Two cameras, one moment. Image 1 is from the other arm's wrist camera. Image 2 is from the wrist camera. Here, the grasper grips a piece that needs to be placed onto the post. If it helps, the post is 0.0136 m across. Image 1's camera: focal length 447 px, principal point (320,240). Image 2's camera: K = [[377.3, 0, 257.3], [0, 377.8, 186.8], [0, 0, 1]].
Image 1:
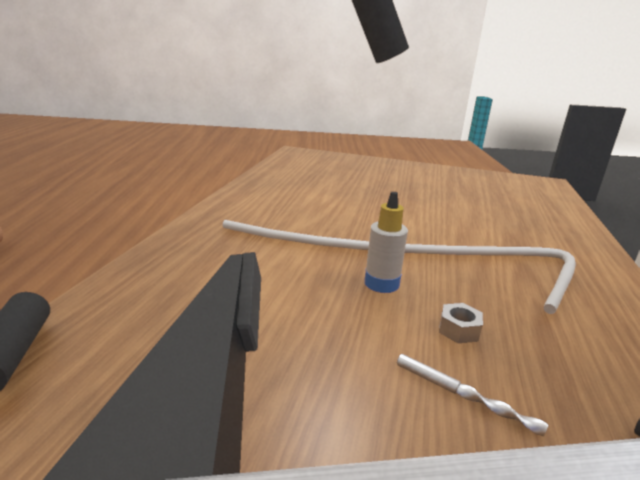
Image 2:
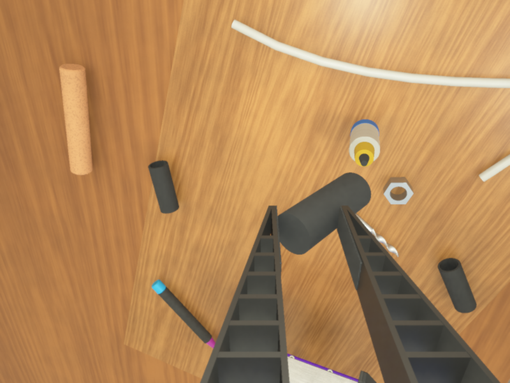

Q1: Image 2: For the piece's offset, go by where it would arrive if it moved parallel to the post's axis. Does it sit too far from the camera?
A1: No.
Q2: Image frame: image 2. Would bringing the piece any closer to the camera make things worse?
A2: Yes
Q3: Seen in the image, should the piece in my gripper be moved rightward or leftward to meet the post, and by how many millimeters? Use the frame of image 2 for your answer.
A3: Rightward, 4.8 mm
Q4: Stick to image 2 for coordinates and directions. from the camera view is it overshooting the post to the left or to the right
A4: to the left
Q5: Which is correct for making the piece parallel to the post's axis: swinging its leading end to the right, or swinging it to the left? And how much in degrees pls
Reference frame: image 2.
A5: 29° left
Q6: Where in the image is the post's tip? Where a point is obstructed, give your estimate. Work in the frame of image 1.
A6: (394,192)
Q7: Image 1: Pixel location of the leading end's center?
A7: (392,55)
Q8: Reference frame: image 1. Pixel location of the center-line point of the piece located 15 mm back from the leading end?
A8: (381,25)
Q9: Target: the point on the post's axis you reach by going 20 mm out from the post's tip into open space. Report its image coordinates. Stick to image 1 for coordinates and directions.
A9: (399,156)
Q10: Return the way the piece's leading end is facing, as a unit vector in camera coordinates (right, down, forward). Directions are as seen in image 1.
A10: [0.43, 0.80, 0.41]
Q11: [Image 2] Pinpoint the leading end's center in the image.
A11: (353,190)
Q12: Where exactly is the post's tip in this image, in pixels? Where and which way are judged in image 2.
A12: (364,163)
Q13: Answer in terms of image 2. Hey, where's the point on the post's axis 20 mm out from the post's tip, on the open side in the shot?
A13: (363,177)
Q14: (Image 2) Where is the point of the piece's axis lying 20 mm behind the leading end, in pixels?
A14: (330,206)
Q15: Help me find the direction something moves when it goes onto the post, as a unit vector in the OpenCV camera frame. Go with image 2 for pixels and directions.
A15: [0.25, -0.47, 0.85]
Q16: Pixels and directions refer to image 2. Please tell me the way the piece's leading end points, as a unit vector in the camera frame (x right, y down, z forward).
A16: [0.68, -0.36, 0.63]
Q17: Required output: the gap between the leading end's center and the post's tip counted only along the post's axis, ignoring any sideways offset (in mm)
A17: 67.2
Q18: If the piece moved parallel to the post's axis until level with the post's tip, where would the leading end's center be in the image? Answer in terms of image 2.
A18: (357,138)
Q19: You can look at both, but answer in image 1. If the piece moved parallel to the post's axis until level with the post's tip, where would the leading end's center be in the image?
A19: (377,182)
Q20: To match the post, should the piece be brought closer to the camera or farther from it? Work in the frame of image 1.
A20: Closer
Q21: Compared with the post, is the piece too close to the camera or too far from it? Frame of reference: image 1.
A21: Too far
